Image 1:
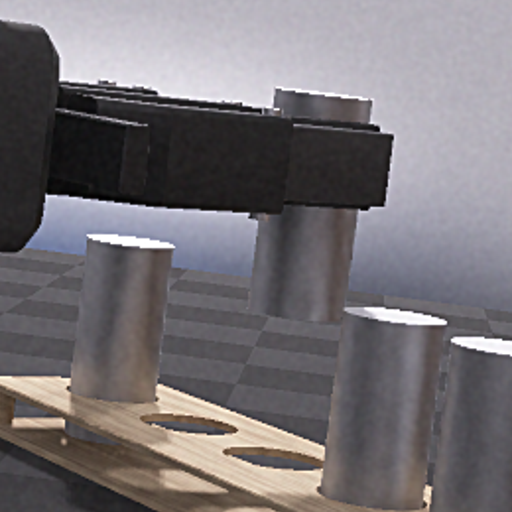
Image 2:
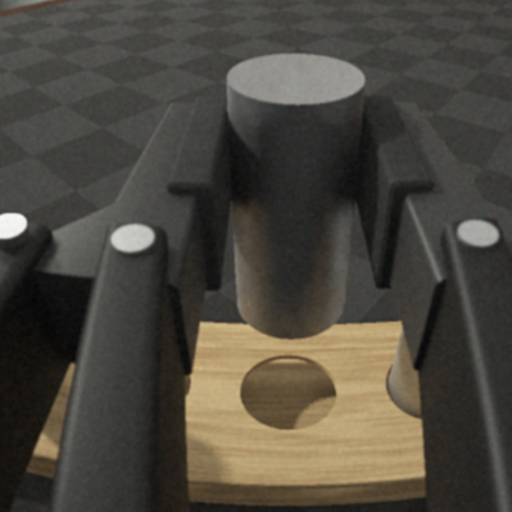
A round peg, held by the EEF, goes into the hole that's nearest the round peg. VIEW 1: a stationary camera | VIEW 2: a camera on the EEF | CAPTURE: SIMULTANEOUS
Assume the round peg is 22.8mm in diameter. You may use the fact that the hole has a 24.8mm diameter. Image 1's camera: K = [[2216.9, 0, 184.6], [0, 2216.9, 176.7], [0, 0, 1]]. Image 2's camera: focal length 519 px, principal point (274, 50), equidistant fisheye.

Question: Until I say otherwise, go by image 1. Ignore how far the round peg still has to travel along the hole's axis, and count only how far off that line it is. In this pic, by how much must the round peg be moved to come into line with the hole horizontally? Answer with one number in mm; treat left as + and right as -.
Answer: +0.6 mm
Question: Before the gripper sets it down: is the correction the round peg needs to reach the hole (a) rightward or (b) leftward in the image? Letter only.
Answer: b
